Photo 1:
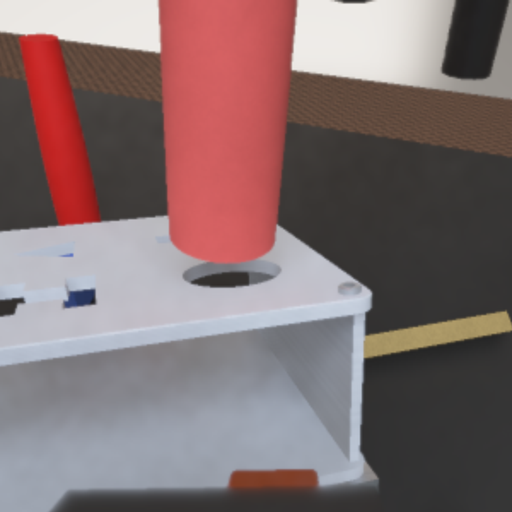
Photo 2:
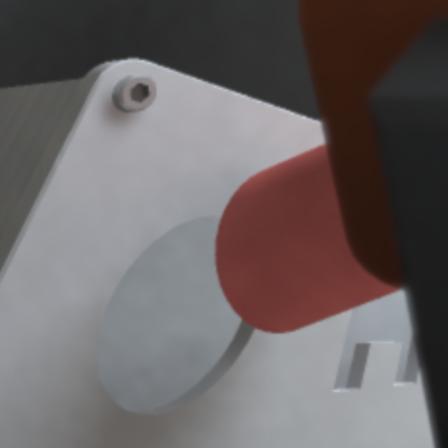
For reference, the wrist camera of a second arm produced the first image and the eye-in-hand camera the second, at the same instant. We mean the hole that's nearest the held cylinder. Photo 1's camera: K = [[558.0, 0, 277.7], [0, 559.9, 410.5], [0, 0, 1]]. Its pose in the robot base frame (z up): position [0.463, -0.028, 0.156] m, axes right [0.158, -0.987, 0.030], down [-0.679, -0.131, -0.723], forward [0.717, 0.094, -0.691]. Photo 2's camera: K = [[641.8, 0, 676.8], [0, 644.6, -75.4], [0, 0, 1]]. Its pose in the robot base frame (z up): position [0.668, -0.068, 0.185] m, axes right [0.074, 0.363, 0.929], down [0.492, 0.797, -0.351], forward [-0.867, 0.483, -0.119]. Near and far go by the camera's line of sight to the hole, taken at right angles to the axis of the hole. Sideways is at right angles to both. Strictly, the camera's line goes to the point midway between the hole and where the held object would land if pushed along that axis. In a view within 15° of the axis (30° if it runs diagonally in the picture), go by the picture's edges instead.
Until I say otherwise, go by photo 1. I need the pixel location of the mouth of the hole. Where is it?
(232, 272)
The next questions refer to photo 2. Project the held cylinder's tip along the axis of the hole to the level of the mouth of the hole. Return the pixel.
(232, 246)
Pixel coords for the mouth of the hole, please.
(192, 308)
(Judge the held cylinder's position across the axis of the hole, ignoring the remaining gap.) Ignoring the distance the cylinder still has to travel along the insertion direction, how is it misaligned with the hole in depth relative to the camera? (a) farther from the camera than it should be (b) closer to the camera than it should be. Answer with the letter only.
a
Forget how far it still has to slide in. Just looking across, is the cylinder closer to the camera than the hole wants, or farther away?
farther away
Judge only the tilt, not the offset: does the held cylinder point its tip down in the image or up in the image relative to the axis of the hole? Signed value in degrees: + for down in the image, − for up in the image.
16
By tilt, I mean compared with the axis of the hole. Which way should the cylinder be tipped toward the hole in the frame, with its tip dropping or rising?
rising
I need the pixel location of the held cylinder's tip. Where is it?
(287, 244)
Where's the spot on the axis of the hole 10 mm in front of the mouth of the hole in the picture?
(239, 308)
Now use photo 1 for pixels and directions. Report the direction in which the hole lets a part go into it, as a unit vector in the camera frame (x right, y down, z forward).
[0.04, 0.86, 0.50]
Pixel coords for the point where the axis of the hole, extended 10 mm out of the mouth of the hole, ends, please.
(229, 235)
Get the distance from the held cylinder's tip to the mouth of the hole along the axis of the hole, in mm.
12.3 mm
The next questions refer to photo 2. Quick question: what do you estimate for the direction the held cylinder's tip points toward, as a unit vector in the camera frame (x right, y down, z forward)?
[-0.90, 0.40, 0.14]
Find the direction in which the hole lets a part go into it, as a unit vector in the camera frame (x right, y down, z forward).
[-0.96, 0.15, 0.26]
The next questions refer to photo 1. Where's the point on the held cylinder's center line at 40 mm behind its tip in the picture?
(227, 54)
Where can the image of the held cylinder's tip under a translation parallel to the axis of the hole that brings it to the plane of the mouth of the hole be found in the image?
(226, 283)
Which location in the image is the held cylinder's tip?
(222, 235)
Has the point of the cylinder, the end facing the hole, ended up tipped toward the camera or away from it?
Away from it
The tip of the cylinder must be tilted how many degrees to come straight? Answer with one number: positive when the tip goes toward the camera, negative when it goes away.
+15°
